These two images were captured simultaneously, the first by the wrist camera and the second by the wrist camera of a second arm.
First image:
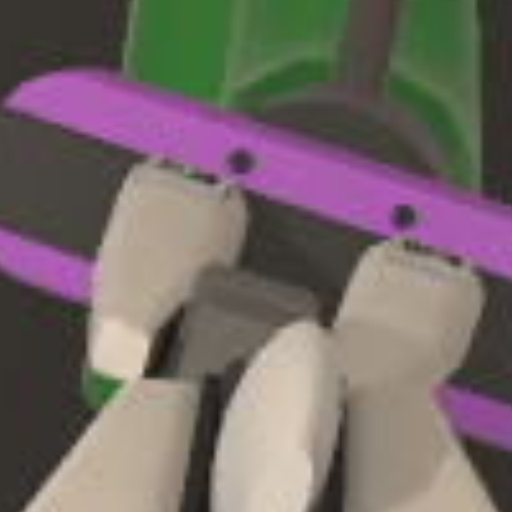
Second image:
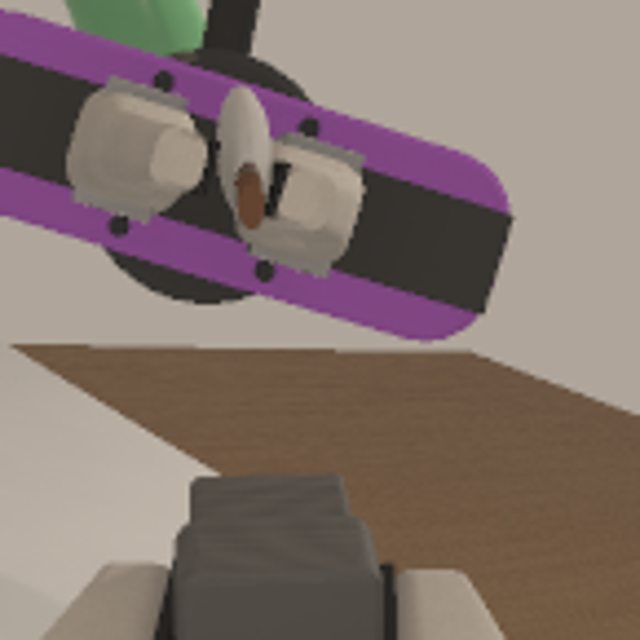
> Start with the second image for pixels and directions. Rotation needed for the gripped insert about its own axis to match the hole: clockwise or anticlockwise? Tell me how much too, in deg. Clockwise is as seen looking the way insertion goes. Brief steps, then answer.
Across its tip, its midline runs from x=237, y=207 to x=265, y=206
Matched to the hole, that would run from x=237, y=207 to x=265, y=207
So it's rolled about 2° clockwise
Answer: Anticlockwise, 2°
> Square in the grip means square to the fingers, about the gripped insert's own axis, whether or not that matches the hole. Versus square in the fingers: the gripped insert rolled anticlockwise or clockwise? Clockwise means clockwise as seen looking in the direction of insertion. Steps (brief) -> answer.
Across its tip, its midline runs from x=237, y=207 to x=265, y=206
Square in the fingers, that would run from x=238, y=203 to x=264, y=211
So it's rolled about 20° clockwise
Answer: Clockwise
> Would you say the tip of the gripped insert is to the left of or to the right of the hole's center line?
Right
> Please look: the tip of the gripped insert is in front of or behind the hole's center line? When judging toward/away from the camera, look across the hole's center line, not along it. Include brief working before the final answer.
The second image: tip at x=251, y=207, hole at x=267, y=553
The first image: tip at x=272, y=364, hole at x=235, y=385
Let g be the gap along the axis, d the offset away from the second image's camera, and s the offset to the right in the second image
s ≈ 2.9 mm
In the second image it looks 48.4 mm out along the axis: 0.48 g - 0.87 d + 0.02 s = 48.4
In the first image it looks -2.5 mm out along the axis: 0.27 g + 0.92 d - 0.29 s = -2.5
Solving: g = 63.6 mm, d = -20.5 mm
Answer: In front
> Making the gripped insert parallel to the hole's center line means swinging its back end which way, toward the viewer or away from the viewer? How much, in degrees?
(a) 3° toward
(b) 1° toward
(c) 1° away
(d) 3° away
d
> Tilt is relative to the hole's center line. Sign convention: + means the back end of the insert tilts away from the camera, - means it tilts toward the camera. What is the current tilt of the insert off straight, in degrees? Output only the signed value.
-3
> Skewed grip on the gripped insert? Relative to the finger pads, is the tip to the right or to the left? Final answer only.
Right
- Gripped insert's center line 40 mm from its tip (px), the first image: x=276, y=478
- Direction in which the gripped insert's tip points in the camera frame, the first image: [0.02, -0.01, 1.00]
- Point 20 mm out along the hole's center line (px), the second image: x=259, y=472
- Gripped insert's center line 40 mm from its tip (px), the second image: x=241, y=134
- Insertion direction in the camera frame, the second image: [0.08, 0.28, -0.96]
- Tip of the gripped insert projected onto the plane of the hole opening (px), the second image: x=274, y=372
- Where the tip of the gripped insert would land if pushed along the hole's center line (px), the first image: x=276, y=243
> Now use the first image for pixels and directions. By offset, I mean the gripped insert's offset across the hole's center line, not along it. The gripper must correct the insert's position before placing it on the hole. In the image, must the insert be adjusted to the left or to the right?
To the left
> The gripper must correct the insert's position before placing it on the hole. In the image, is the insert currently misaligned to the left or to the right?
To the right
